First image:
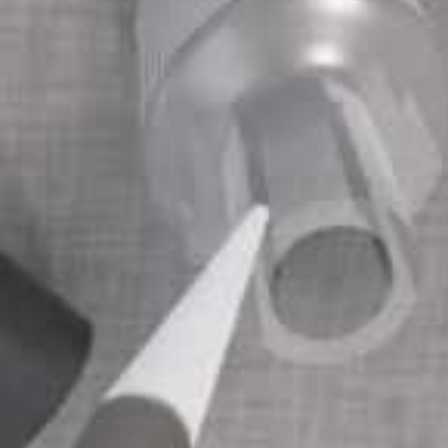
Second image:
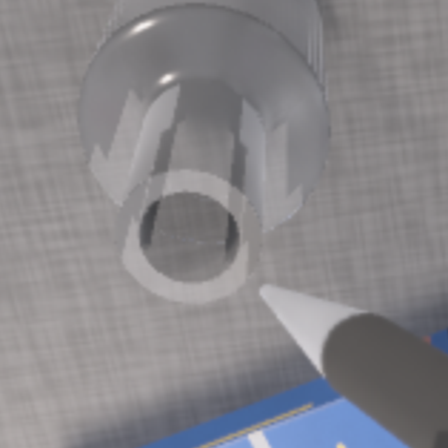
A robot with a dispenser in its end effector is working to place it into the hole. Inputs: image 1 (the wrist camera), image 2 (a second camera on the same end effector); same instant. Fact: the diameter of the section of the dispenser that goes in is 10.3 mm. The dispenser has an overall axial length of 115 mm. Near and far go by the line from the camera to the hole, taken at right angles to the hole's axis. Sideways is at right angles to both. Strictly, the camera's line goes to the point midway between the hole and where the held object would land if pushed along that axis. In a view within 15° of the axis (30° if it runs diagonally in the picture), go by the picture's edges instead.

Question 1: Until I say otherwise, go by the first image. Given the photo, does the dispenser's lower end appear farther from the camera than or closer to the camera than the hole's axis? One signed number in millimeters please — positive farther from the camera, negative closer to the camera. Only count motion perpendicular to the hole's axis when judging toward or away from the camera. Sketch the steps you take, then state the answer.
The first image: leading end at (259, 213), hole at (330, 284)
The second image: leading end at (266, 291), hole at (189, 238)
Let g be the gap along the axis, d the offset away from the first image's camera, and s the offset to the right in the first image
s ≈ -5.7 mm
In the first image it looks -10.0 mm out along the axis: 0.42 g + 0.91 d + 0.03 s = -10.0
In the second image it looks 5.5 mm out along the axis: 0.39 g - 0.72 d + 0.58 s = 5.5
Solving: g = 1.4 mm, d = -11.5 mm
So: -11.5
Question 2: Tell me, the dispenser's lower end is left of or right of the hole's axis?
left
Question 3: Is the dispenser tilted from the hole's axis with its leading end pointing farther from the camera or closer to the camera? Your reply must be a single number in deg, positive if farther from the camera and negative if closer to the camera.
-4
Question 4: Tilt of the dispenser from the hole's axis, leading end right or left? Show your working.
Leading end at (259, 213)
30 mm back along its center line: (176, 370)
If it were straight, that would be at (281, 330)
The difference has a component of 113.7 px left
At about 10.56 px/mm, that's 113.7 / 10.56 = 10.8 mm
Its rear end leans asin(10.8 / 30) = 21° that way, so its leading end points right
So: right
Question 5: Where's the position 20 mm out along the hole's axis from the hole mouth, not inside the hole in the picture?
(351, 362)
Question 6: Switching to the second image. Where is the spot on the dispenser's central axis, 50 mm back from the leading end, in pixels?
(388, 373)
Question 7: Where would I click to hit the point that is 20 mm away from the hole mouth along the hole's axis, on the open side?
(180, 298)
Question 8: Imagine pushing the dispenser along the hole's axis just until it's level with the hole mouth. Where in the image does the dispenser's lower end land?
(267, 286)
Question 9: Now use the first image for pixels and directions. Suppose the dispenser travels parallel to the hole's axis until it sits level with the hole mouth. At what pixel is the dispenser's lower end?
(258, 208)
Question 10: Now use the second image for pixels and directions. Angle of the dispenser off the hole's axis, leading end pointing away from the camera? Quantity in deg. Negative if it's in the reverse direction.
15
